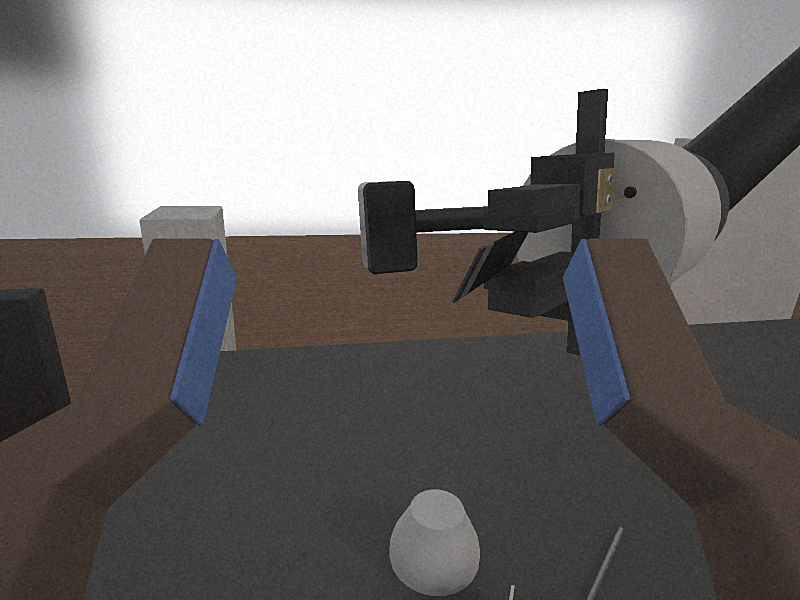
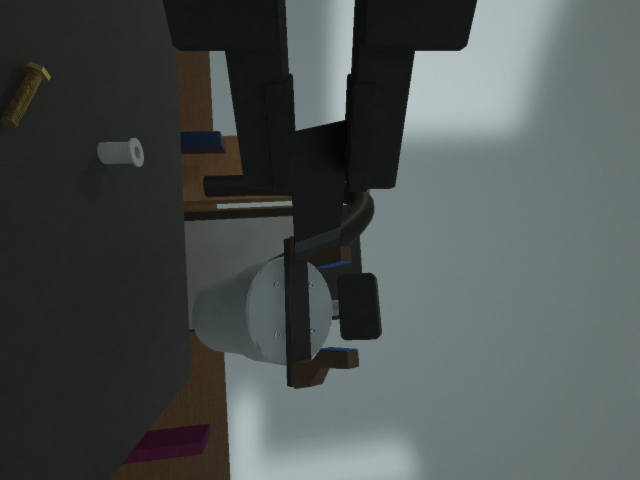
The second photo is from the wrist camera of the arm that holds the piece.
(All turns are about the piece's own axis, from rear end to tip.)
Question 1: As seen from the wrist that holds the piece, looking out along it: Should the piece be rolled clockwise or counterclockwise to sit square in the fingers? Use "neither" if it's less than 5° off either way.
Clockwise

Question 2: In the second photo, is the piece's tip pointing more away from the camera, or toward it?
Away

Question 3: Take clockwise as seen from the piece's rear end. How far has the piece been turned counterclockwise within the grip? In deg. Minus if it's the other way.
+29
